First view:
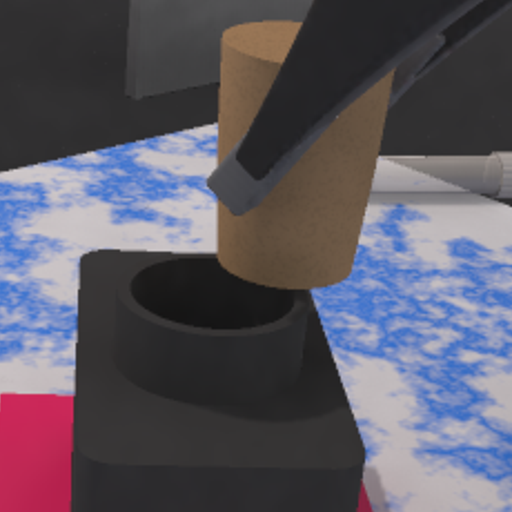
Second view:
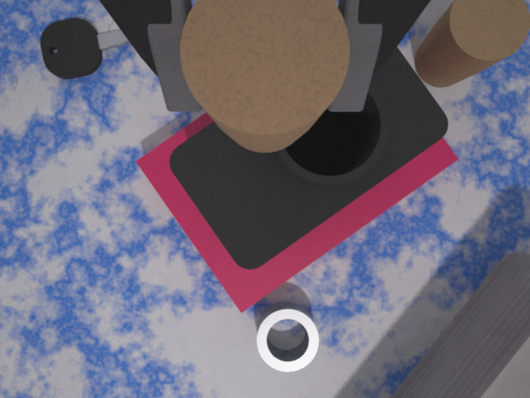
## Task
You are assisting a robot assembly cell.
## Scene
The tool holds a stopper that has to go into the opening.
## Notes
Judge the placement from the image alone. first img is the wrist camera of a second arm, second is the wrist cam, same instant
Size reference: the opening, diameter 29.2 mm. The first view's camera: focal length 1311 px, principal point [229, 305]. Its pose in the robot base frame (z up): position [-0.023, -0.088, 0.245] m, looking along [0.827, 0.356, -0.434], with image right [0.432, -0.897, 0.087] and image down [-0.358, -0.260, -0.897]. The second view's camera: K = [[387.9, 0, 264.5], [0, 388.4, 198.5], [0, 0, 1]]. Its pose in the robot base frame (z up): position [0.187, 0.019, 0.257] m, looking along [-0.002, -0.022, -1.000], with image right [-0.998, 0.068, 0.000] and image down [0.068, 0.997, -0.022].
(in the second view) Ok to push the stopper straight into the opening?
No. Shift the stopper 19 mm right and 5 mm down in the image. Then guide it straight in.
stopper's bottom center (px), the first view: [284, 260]
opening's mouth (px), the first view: [212, 291]
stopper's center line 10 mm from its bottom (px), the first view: [290, 210]
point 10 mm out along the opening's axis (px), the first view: [217, 239]
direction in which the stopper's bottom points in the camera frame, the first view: [-0.09, 0.90, 0.43]
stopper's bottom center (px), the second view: [265, 108]
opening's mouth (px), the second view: [330, 125]
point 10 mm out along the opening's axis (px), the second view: [336, 116]
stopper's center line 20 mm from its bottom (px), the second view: [265, 86]
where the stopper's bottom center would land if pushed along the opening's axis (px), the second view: [265, 109]
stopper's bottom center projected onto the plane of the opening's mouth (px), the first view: [284, 265]
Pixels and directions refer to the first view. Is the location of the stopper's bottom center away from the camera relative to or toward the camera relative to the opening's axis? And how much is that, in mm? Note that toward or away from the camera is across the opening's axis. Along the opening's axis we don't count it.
15 mm away
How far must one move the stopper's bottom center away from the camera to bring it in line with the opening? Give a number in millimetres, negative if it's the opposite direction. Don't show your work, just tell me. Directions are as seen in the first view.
-15
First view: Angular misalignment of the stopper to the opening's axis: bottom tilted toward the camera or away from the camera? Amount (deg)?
0°
